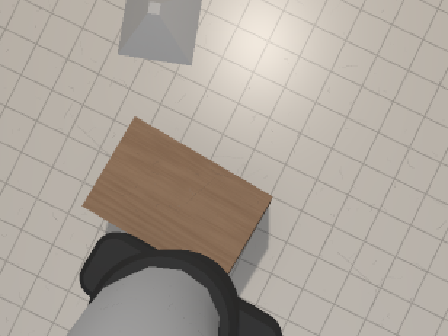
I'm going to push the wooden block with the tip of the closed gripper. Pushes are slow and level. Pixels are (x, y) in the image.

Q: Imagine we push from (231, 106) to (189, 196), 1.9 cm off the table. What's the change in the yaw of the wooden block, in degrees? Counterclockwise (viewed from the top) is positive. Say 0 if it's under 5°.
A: 0
